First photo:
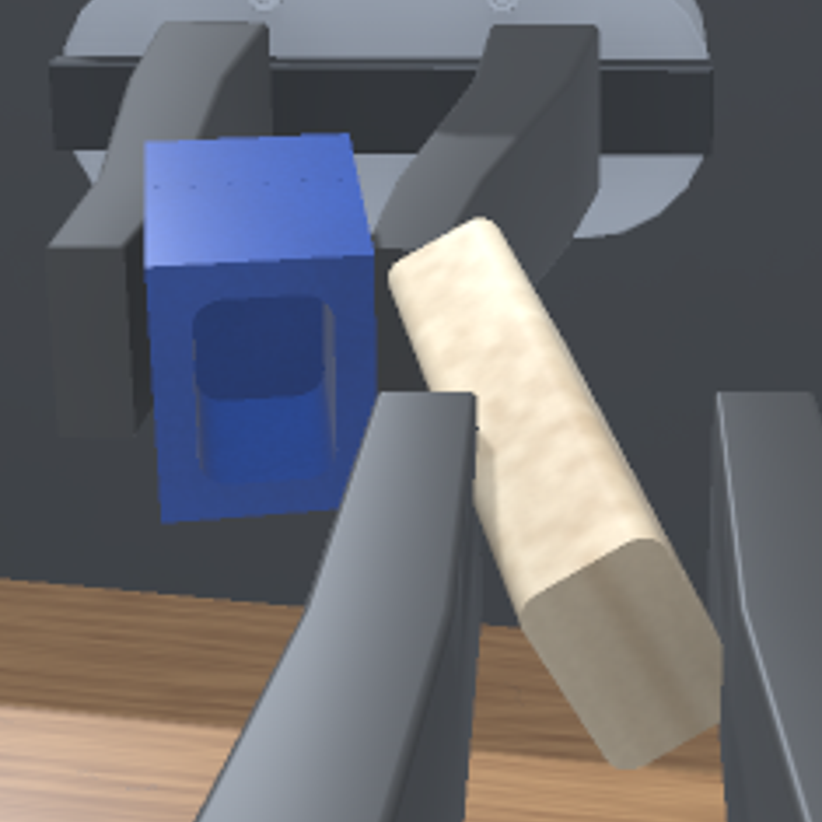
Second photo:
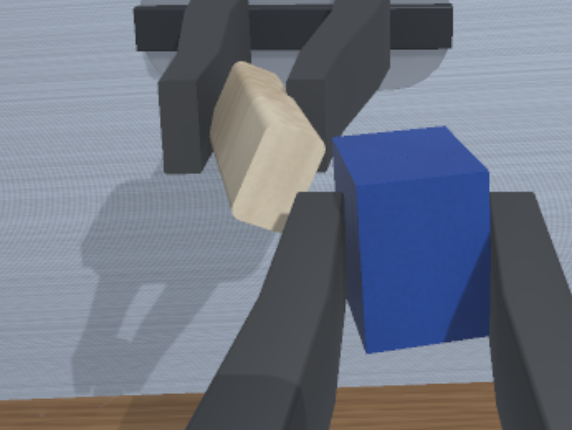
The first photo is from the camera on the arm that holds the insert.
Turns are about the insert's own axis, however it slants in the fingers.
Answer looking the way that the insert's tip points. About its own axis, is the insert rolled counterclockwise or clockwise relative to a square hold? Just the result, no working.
Counterclockwise
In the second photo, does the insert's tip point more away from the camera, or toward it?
Toward
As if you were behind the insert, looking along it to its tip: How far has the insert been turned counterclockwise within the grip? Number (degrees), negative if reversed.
26
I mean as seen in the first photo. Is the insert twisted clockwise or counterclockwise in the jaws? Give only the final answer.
Counterclockwise
